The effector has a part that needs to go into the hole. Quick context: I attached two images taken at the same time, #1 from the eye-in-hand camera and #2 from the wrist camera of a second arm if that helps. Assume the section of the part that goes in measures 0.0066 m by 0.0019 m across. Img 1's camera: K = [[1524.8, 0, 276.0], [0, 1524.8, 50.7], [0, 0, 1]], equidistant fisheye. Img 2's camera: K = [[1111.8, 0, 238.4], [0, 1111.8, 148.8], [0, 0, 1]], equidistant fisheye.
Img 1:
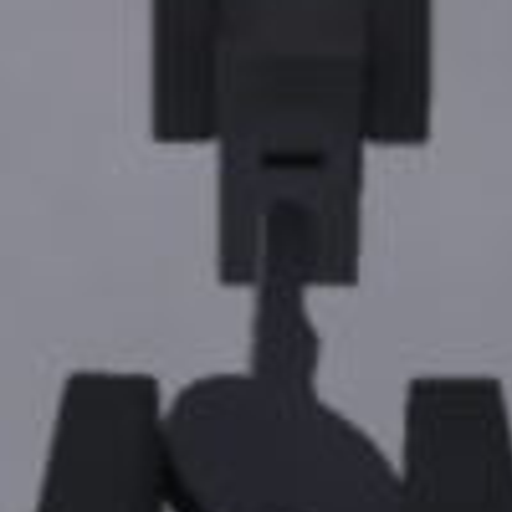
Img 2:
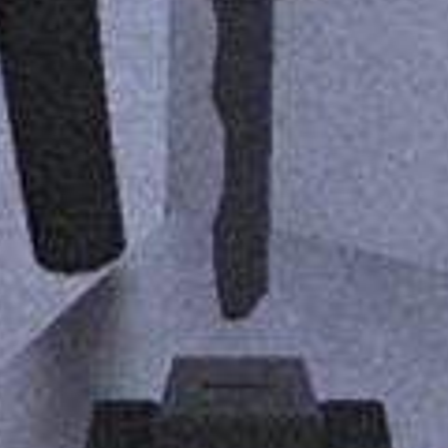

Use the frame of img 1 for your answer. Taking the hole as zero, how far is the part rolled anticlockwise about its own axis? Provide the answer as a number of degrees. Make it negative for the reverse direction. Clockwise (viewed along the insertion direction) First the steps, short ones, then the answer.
Across its tip, its midline runs from [285, 205] to [302, 213]
Matched to the hole, that would run from [284, 209] to [303, 209]
So it's rolled about 26° clockwise
Answer: -26
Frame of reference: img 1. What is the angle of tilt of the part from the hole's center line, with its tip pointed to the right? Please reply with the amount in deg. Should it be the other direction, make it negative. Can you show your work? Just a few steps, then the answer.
Tip at [294, 209]
30 mm back along its center line: [287, 383]
If it were straight, that would be at [293, 397]
The difference has a component of 6.8 px to the left
At about 11.64 px/mm, that's 6.8 / 11.64 = 0.6 mm
Its rear end leans asin(0.6 / 30) = 1° that way, so its tip points to the right
Answer: +1
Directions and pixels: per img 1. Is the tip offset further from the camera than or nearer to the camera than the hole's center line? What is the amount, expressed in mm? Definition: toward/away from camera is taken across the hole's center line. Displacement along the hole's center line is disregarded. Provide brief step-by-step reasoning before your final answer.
Img 1: tip at [294, 209], hole at [293, 159]
Img 2: tip at [234, 318], hole at [235, 386]
Let g be the gap along the axis, d the offset away from img 1's camera, and s the offset to the right in img 1
s ≈ 0.1 mm
In img 1 it looks 5.1 mm out along the axis: 0.52 g + 0.86 d = 5.1
In img 2 it looks 7.0 mm out along the axis: 0.98 g + 0.22 d = 7.0
Solving: g = 6.7 mm, d = 1.9 mm
Answer: 1.9 mm further
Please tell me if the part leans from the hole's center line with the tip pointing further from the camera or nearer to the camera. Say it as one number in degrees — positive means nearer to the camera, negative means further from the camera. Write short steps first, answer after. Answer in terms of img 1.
Tip at [294, 209]
30 mm back along its center line: [287, 383]
If it were straight, that would be at [293, 397]
The difference has a component of 14.1 px nearer to the camera
At about 8.87 px/mm, that's 14.1 / 8.87 = 1.6 mm
Its rear end leans asin(1.6 / 30) = 3° that way, so its tip points further from the camera
Answer: -3
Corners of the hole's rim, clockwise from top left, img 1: [260, 150], [325, 151], [325, 168], [260, 167]
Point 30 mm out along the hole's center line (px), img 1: [292, 332]
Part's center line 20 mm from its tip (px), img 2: [238, 126]
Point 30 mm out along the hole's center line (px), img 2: [235, 93]
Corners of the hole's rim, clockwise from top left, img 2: [202, 384], [268, 384], [269, 388], [202, 388]
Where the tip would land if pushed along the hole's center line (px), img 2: [234, 382]
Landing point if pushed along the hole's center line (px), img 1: [294, 175]
